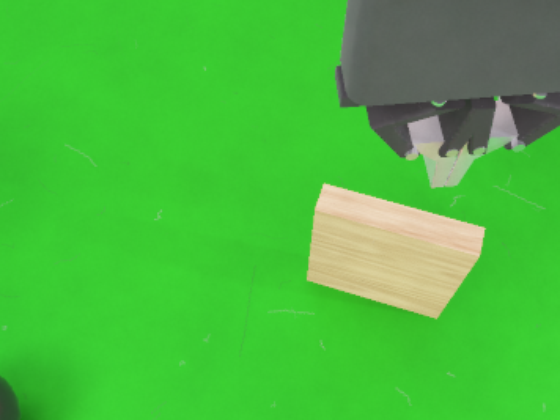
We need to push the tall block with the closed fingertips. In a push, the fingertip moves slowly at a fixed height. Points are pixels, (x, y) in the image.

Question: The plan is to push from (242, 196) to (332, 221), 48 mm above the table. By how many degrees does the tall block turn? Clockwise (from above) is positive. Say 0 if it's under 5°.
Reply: 0
